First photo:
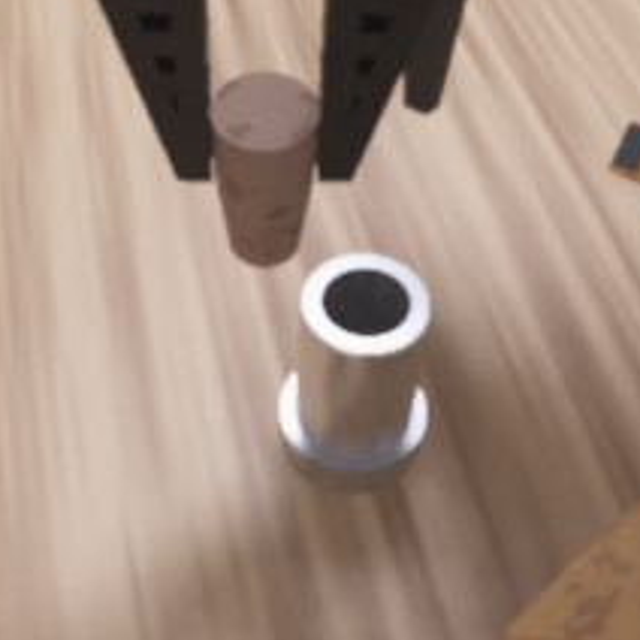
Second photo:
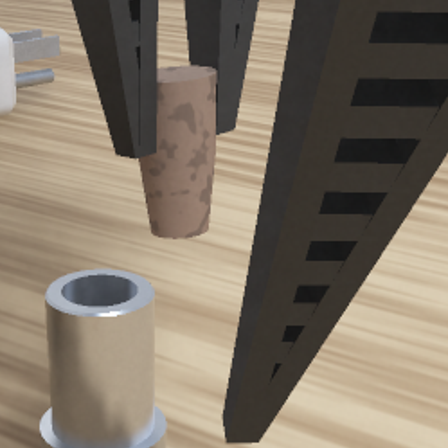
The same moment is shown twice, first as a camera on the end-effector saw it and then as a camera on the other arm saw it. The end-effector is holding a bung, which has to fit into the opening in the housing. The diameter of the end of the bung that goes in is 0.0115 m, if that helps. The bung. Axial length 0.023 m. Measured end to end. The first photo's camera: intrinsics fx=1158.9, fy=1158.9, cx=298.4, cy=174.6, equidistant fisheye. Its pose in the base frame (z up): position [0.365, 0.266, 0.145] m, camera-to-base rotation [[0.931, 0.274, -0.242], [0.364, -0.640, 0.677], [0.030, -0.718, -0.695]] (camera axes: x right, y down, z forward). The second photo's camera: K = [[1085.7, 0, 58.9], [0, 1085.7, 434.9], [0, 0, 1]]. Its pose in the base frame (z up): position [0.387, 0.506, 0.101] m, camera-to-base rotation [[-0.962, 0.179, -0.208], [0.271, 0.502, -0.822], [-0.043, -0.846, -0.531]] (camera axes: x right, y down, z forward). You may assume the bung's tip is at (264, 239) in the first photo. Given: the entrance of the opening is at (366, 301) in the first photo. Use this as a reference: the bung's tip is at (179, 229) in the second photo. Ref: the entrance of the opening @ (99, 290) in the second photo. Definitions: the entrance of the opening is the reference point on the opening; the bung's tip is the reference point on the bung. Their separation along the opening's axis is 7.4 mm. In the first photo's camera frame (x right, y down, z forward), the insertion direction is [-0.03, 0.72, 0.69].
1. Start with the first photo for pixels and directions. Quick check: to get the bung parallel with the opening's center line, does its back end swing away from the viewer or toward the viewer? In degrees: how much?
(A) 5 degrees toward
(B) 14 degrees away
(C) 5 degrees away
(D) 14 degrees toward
C
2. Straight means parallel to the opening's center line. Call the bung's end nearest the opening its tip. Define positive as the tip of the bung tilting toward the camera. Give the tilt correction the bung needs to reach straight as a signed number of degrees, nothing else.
5
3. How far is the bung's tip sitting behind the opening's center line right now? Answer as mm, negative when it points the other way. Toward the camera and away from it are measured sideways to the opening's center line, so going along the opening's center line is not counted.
2.9
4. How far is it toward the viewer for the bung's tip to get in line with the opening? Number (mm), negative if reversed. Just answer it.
2.9
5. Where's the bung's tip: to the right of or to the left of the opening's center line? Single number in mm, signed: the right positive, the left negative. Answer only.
-13.3
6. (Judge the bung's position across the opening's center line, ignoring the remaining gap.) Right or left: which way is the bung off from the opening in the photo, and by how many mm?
Left, 13.3 mm
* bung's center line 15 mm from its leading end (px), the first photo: (264, 159)
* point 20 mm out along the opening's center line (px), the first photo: (378, 191)
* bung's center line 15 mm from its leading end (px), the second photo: (175, 131)
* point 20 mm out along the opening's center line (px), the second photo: (96, 163)
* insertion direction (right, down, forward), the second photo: [0.04, 0.85, 0.53]
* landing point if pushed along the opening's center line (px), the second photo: (179, 273)
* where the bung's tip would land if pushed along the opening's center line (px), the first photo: (263, 278)
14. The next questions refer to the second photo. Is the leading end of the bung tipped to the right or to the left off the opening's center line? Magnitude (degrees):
3 degrees right
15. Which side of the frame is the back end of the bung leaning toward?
Left
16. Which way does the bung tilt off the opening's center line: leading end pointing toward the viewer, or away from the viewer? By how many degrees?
4 degrees toward
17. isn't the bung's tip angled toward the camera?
yes
